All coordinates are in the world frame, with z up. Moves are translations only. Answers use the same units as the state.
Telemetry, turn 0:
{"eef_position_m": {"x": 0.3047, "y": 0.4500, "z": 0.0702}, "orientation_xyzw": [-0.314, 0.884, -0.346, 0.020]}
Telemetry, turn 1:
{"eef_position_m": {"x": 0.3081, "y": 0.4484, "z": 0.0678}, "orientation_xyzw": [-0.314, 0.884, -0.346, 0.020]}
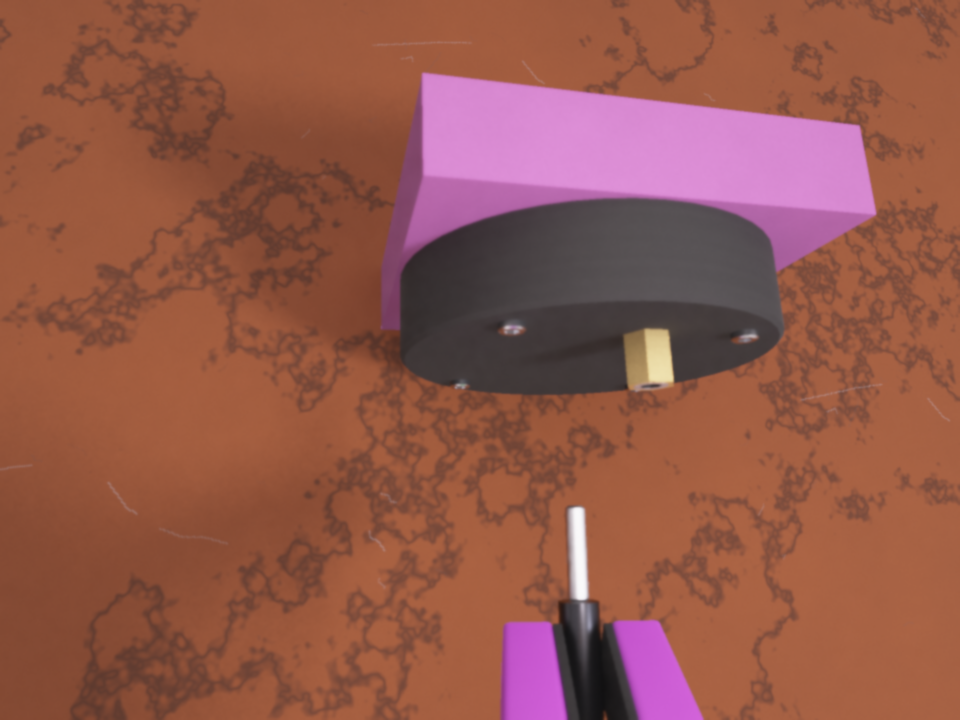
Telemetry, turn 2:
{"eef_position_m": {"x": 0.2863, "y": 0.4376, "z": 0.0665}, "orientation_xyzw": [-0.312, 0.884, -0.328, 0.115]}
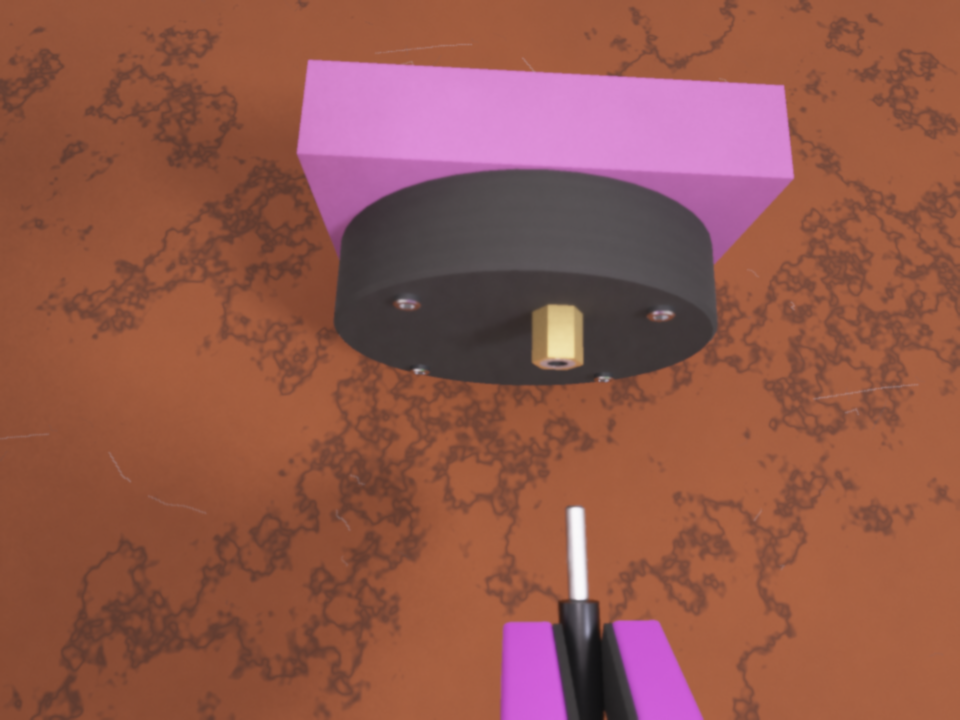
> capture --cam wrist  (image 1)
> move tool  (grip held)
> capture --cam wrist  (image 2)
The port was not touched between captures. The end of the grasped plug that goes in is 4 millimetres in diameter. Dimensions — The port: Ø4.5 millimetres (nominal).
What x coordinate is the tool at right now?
0.2863
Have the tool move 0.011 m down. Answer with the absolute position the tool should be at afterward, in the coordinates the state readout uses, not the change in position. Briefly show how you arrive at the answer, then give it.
Now at {"x": 0.2863, "y": 0.4376, "z": 0.0665}
Move by {"x": 0.0000, "y": 0.0000, "z": -0.0110}
x: 0.2863 + 0.0000 = 0.2863
y: 0.4376 + 0.0000 = 0.4376
z: 0.0665 - 0.0110 = 0.0555
Final answer: {"x": 0.2863, "y": 0.4376, "z": 0.0555}
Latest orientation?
[-0.312, 0.884, -0.328, 0.115]
